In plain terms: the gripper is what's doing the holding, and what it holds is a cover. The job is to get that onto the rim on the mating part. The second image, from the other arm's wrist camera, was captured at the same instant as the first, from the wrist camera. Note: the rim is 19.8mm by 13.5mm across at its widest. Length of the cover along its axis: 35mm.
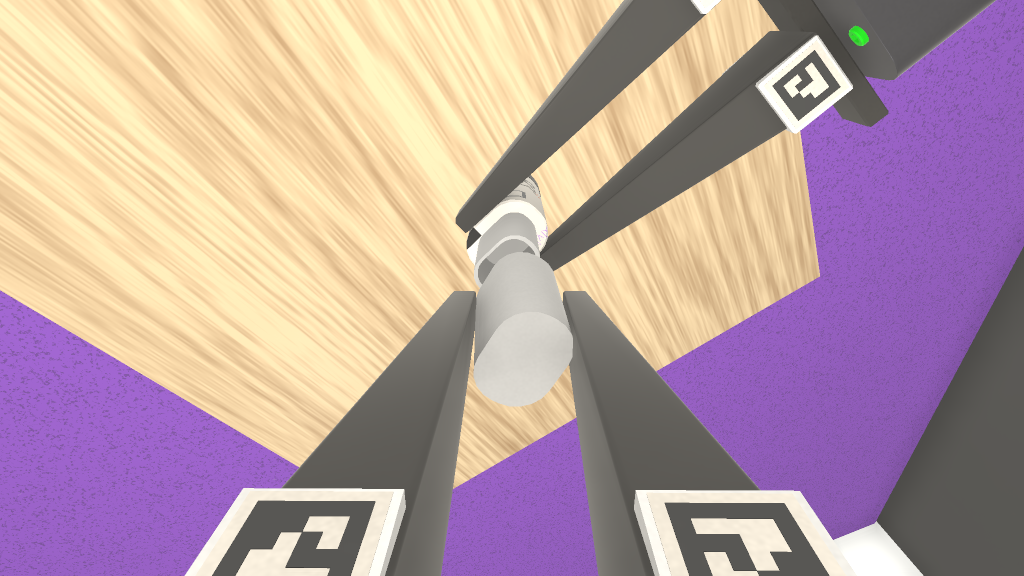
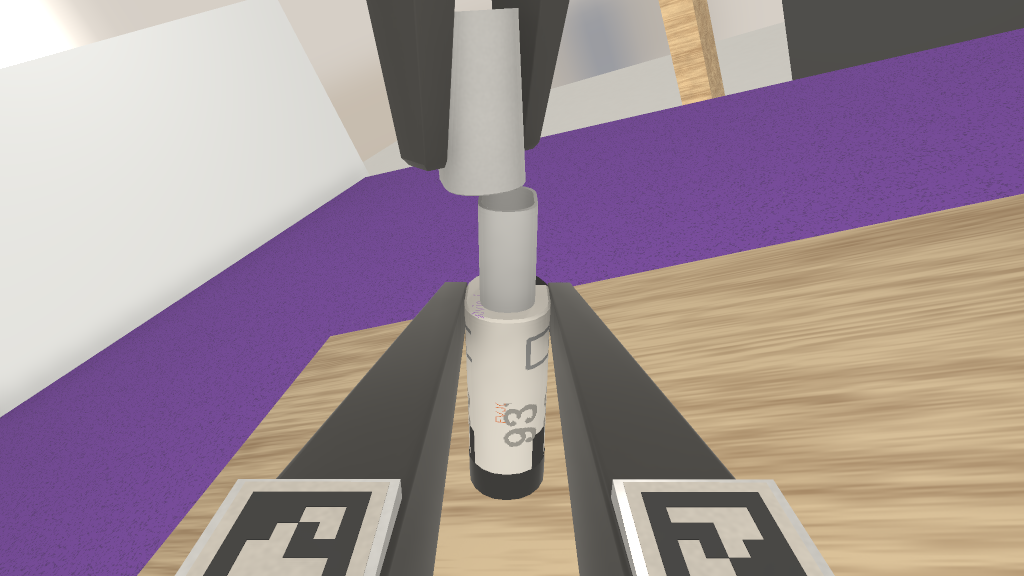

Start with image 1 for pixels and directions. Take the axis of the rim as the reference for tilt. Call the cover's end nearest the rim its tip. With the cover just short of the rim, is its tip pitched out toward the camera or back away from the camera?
Out toward the camera
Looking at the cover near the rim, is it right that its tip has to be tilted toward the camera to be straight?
No
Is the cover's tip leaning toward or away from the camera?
It's leaning toward the camera.
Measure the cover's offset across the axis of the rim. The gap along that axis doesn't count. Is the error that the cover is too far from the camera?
Yes
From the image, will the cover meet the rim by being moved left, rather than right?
Yes
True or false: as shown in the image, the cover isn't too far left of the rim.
True
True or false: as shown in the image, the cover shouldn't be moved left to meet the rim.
False
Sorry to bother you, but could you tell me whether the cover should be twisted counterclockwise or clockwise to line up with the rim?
Clockwise
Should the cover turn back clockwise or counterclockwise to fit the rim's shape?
clockwise
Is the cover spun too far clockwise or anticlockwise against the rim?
anticlockwise
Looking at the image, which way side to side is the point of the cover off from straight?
Left
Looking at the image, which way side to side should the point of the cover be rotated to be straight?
Right
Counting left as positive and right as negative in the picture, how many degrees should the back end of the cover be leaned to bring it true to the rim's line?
2°
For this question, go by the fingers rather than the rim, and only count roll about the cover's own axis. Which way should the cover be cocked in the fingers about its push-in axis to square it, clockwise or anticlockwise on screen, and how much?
anticlockwise, 31°
